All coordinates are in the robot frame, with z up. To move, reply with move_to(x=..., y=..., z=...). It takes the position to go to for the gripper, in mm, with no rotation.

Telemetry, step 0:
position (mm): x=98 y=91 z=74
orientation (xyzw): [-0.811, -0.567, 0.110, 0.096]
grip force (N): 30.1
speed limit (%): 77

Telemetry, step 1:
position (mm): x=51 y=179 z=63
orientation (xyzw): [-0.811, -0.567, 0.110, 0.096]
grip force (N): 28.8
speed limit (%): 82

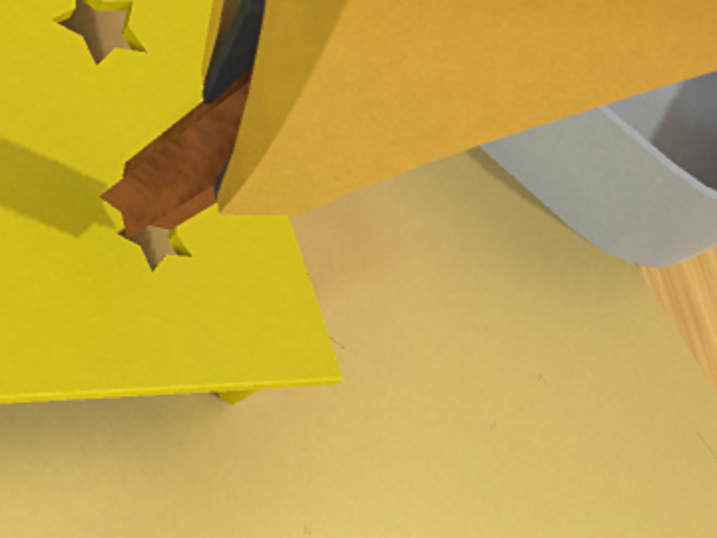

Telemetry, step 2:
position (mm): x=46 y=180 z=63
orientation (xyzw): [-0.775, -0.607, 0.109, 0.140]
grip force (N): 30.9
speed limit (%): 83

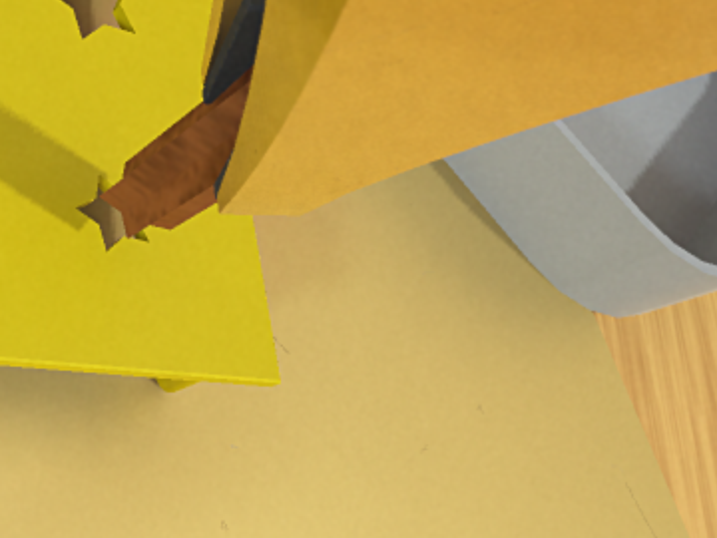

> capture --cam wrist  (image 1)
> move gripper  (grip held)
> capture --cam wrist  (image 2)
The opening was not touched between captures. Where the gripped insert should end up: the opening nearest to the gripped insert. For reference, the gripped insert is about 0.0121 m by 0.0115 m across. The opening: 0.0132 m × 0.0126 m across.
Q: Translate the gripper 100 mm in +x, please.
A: move_to(x=146, y=180, z=63)

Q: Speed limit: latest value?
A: 83%

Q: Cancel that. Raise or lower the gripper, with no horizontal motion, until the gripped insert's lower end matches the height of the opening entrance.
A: move_to(x=46, y=180, z=56)

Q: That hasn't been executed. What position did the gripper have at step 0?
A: x=98 y=91 z=74
